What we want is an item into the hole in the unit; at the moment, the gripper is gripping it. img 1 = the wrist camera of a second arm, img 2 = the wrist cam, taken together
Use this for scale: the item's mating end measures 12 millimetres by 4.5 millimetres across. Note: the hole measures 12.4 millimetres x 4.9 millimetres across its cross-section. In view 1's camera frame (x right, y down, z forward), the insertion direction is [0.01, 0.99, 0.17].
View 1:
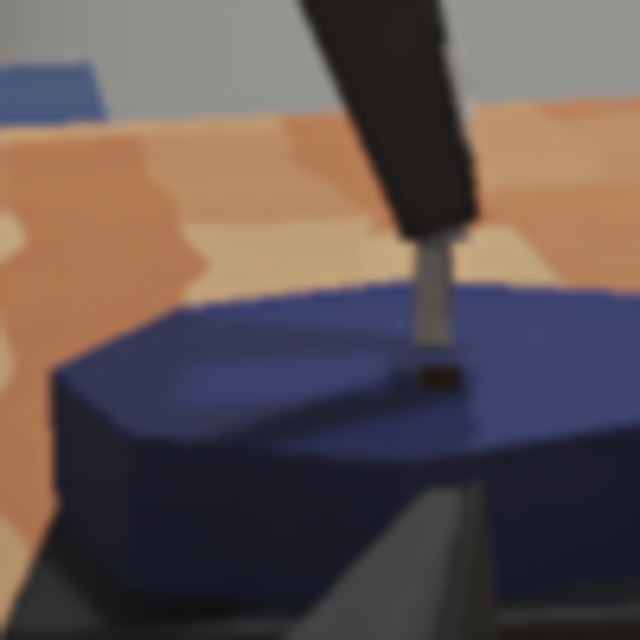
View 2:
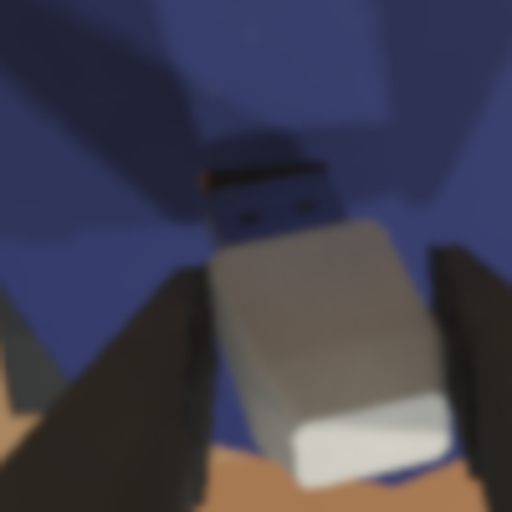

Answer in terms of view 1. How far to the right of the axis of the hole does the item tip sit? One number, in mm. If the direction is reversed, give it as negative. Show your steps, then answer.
Tip at [433, 346], hole at [440, 377]
Gap along the axis ≈ 3.8 mm
Pushed straight in, it lands at [434, 377]
Its miss has a component of 6.7 px to the left
Scale that way ≈ 8.52 px/mm
Offset = 6.7 / 8.52 = 0.8 mm
=> -0.8
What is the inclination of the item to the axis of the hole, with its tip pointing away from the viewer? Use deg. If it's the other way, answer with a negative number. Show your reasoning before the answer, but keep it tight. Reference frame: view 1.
If it were straight, the item would be seen about 76° from end-on
It's seen about 88° from end-on
Its rear end leans 88 - 76 = 12° away from the viewer, so its tip points toward the viewer
=> -12
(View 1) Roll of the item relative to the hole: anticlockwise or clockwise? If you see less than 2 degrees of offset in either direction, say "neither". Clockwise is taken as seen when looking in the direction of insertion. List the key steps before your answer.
Across its tip, its midline runs from [414, 346] to [452, 346]
Matched to the hole, that would run from [414, 346] to [452, 346]
So it's rolled about 0°
=> neither
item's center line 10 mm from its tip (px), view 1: [433, 261]
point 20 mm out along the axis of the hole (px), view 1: [436, 211]
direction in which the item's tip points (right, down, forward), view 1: [0.00, 1.00, -0.05]
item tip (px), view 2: [265, 201]
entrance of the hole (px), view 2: [264, 187]
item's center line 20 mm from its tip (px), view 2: [320, 324]
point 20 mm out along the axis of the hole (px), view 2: [268, 307]
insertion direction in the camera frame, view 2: [-0.05, -0.44, 0.89]
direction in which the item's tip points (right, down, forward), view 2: [-0.27, -0.44, 0.86]
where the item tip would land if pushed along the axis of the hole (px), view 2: [264, 180]
